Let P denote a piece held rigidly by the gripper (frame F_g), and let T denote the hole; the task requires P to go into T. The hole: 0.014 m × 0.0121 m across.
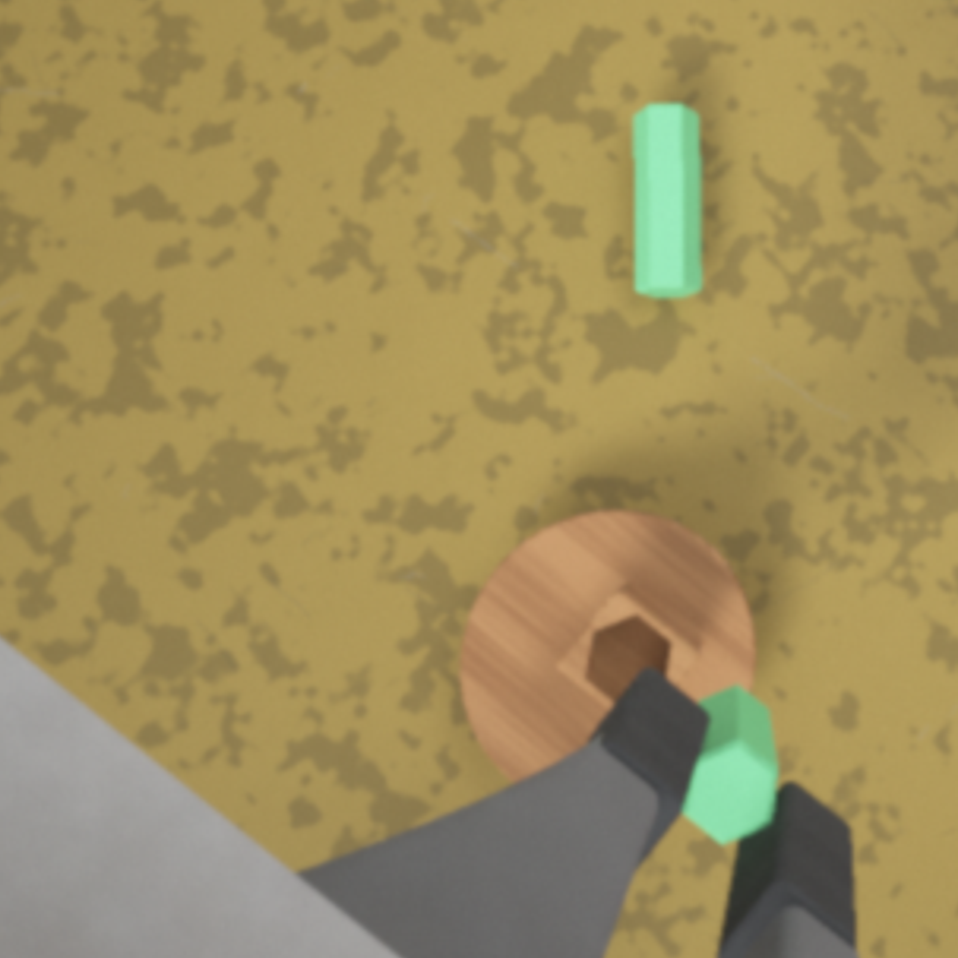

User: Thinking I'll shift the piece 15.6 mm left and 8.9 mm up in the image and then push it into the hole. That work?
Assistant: Not yet. Tilt the piece's back end 2° up in the image, pivoting on its tip. Then make that move, and push it straight in.
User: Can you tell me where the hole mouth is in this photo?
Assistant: [628, 660]
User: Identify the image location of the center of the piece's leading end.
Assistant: [730, 724]
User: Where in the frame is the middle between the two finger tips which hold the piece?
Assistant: [724, 781]
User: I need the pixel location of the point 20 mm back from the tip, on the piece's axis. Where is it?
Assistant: [730, 760]
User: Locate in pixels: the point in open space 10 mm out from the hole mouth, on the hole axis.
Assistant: [621, 670]
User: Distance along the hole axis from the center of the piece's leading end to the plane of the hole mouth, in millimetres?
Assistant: Can't tell exactly when looking along the axis: roughly 0 to 9 mm. A side view would settle it.
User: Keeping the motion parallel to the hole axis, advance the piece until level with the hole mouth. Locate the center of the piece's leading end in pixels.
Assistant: [731, 720]
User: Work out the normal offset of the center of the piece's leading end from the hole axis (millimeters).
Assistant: 18.0
